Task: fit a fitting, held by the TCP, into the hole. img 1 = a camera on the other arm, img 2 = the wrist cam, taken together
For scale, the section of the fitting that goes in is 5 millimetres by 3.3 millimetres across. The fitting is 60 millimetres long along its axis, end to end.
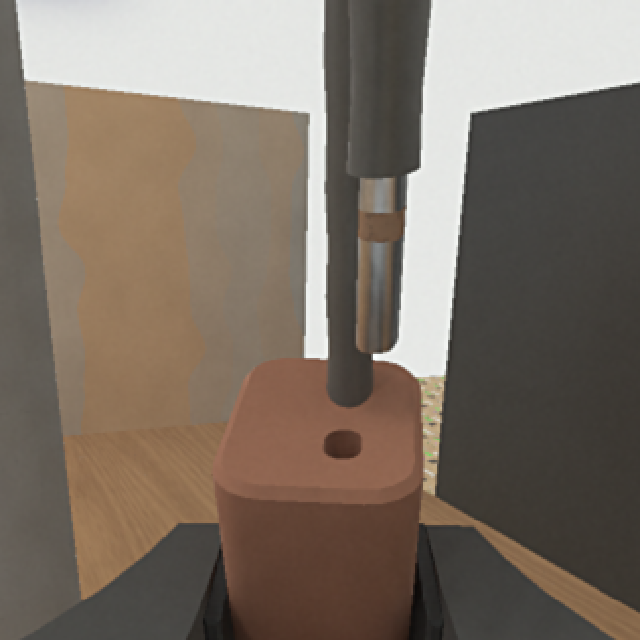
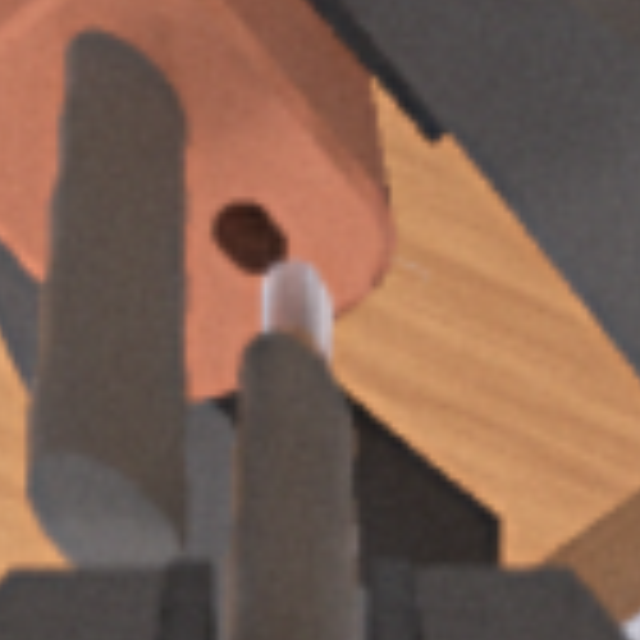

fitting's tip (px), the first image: (377, 343)
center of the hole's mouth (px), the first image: (343, 444)
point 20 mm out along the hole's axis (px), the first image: (344, 233)
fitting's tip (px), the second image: (298, 297)
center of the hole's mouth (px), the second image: (250, 238)
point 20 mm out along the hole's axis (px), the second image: (258, 403)
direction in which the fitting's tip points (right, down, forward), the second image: [0.00, -0.54, 0.84]
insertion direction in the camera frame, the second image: [-0.05, -0.59, 0.81]
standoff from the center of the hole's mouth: 11 mm
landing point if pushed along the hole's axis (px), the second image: (291, 214)
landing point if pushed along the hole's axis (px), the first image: (373, 446)
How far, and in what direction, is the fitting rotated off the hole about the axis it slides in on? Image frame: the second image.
14.4 degrees clockwise
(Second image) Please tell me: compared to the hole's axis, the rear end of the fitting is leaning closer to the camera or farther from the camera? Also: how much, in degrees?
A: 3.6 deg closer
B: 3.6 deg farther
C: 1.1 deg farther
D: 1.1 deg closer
A
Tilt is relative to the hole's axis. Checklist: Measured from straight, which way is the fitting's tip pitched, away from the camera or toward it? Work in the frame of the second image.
The tip is pitched 3.6° away from the camera.
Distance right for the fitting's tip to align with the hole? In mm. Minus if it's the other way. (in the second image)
-3
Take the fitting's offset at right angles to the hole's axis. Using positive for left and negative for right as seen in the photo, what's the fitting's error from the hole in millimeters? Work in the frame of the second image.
-3 mm
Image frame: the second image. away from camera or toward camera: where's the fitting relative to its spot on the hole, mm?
toward camera, 1 mm
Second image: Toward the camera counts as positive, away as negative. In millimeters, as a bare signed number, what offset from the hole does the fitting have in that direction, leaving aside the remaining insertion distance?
1
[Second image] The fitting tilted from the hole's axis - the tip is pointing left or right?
right
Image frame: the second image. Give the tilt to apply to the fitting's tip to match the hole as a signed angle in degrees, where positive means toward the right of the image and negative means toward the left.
-2.4°
